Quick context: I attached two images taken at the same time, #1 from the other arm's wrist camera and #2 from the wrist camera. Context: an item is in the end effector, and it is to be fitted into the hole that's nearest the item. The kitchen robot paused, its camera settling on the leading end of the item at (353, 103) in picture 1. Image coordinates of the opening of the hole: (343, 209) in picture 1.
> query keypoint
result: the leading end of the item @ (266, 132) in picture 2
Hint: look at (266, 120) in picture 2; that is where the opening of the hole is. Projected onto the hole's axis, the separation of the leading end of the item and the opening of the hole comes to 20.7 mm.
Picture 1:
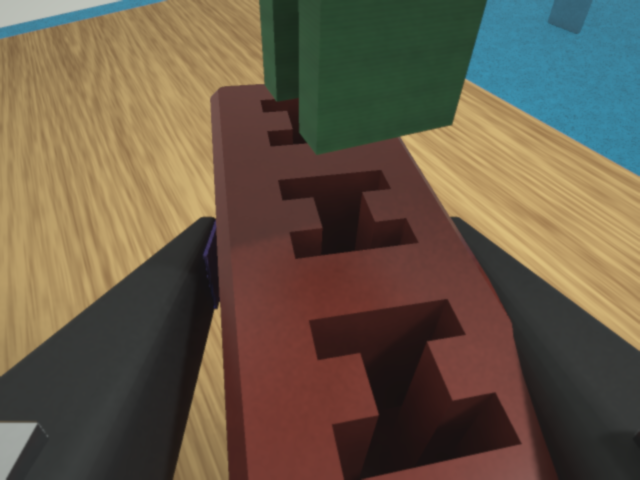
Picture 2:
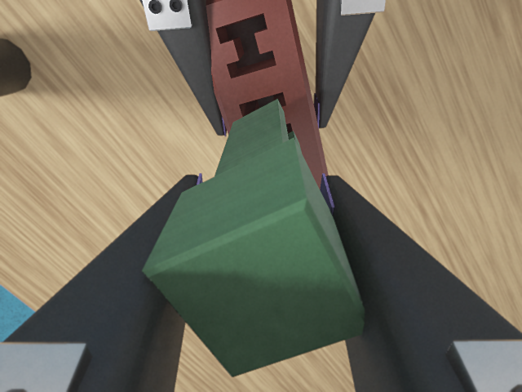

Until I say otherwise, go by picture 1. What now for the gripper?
Roll the item 11.9° clockwise, as seen from its rear end. Then slide it straight in.
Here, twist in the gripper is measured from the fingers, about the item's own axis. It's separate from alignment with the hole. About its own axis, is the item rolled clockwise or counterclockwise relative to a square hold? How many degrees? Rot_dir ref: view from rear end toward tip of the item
28.3° counterclockwise
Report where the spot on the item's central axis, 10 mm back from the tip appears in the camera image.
(359, 33)
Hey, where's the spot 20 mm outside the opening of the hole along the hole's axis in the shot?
(352, 108)
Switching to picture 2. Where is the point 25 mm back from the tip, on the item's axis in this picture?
(266, 152)
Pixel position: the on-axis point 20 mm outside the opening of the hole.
(266, 132)
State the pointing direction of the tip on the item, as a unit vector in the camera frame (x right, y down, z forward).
[0.02, -0.45, 0.89]
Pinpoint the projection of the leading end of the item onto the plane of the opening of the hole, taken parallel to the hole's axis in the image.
(266, 120)
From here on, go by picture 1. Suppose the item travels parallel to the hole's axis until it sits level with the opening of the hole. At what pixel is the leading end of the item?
(343, 209)
